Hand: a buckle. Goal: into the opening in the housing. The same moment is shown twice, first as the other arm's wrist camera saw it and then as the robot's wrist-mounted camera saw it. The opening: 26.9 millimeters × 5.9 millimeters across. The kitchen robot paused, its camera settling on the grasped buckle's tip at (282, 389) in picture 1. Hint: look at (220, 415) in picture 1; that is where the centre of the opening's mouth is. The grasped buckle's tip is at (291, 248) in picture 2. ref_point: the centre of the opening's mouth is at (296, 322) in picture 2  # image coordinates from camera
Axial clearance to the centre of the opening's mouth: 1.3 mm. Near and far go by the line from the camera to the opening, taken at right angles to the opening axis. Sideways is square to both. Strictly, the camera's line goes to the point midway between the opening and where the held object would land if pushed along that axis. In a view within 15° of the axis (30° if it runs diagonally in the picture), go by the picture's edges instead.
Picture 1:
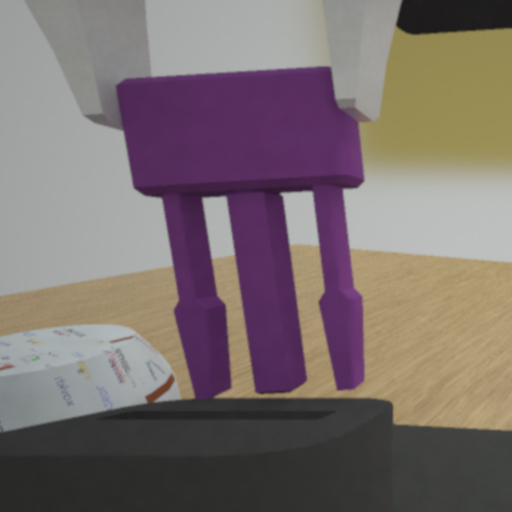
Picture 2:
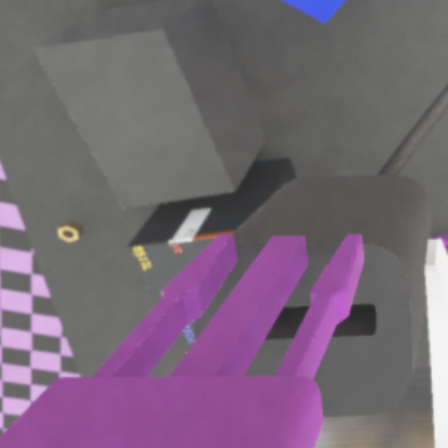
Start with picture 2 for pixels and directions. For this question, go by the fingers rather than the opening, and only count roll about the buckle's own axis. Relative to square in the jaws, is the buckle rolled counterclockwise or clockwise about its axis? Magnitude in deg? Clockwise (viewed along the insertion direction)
0°

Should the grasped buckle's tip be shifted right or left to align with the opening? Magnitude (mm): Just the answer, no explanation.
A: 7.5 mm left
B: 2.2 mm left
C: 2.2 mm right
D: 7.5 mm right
D

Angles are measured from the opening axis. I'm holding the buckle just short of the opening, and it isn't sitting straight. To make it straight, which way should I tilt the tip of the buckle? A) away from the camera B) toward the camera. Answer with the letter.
A

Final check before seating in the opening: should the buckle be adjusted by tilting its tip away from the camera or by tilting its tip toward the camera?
It should be adjusted by tilting its tip 10° away from the camera.

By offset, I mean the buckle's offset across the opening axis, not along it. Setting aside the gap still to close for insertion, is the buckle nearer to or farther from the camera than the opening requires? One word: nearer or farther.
nearer

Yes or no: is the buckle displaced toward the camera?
Yes

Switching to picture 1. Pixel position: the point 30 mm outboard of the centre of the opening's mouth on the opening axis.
(223, 174)

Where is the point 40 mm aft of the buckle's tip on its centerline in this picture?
(244, 116)

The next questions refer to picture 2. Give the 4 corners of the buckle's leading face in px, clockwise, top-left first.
(217, 234), (362, 234), (364, 262), (222, 262)

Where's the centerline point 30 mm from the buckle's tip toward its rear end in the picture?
(191, 401)

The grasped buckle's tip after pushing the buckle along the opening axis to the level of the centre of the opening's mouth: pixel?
(294, 245)

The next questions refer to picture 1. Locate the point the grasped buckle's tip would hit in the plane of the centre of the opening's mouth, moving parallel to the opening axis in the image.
(282, 397)

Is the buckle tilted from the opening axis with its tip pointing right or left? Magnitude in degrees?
Right, 8°

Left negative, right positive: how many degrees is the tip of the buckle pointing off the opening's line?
8°

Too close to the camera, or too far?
Too far.

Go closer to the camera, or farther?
Closer.
